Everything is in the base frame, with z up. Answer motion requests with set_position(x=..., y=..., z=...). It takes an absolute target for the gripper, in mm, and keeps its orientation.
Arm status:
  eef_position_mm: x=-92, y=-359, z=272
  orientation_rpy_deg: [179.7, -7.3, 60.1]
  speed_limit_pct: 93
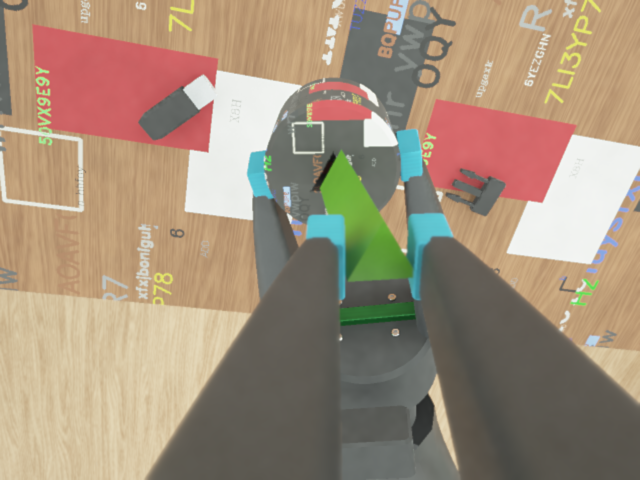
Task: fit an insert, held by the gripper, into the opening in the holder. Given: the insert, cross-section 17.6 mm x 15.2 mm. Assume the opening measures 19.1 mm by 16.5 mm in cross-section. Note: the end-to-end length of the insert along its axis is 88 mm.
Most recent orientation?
[179.7, -7.3, 60.1]
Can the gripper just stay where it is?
set_position(x=-92, y=-359, z=272)
